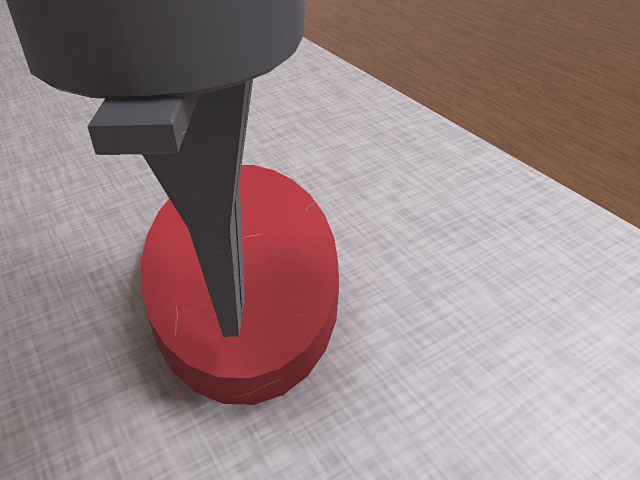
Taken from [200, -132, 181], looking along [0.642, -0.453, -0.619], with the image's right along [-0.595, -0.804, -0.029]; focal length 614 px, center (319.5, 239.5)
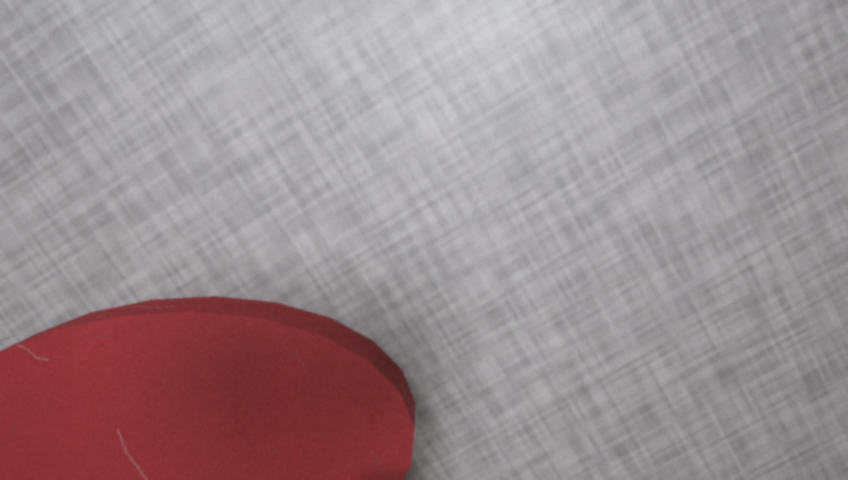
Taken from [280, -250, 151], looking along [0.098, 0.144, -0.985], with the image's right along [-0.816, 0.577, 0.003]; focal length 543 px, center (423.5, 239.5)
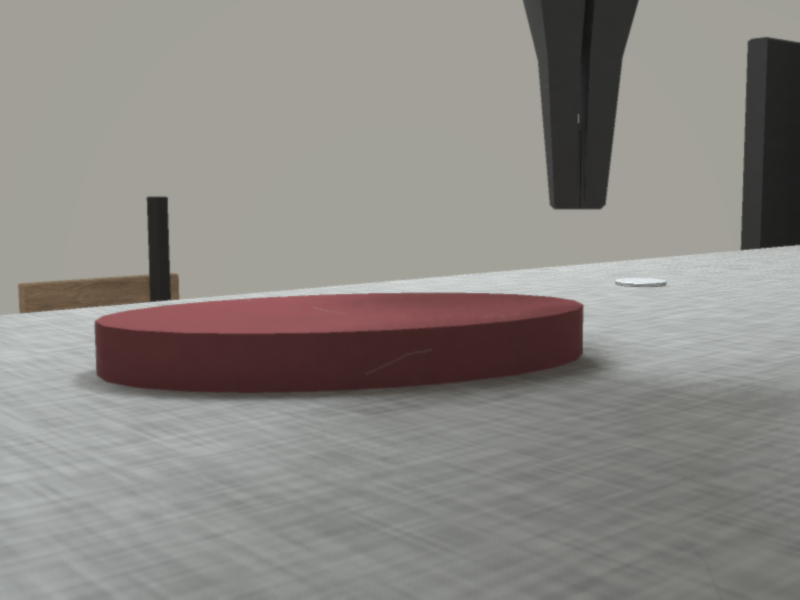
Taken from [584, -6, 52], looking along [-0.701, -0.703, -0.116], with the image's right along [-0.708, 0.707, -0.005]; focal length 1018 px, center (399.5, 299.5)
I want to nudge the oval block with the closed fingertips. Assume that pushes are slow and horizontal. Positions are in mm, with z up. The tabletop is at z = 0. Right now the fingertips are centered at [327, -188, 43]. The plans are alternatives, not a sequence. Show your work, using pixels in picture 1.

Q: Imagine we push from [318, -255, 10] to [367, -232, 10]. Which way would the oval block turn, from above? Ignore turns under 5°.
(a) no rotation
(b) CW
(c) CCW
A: Center of mass: [240, 262]
Path: [407, 316] to [287, 274]
The line of the push goes through the center of mass.
That leaves almost no lever to turn it.
Answer: a

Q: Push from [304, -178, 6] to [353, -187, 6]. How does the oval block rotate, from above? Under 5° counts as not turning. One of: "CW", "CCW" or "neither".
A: Center of mass: [240, 262]
Path: [255, 455] to [208, 350]
Looking along the push, its line passes 28 mm left of the center of mass.
Pushing on the left turns it clockwise.
Answer: CW

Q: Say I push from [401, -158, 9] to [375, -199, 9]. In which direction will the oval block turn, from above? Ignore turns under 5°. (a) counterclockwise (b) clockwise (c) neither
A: Center of mass: [240, 262]
Path: [87, 308] to [208, 299]
Looking along the push, its line passes 24 mm right of the center of mass.
Pushing on the right turns it counterclockwise.
Answer: a

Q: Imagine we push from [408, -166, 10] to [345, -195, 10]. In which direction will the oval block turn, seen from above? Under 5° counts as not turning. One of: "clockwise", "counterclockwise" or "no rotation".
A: Center of mass: [240, 262]
Path: [99, 287] to [237, 345]
Looking along the push, its line passes 43 mm right of the center of mass.
Pushing on the right turns it counterclockwise.
Answer: counterclockwise

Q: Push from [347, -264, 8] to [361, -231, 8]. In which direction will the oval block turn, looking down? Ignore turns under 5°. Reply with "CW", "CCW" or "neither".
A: Center of mass: [240, 262]
Path: [375, 271] to [292, 286]
Looking along the push, its line passes 22 mm left of the center of mass.
Pushing on the left turns it clockwise.
Answer: CW
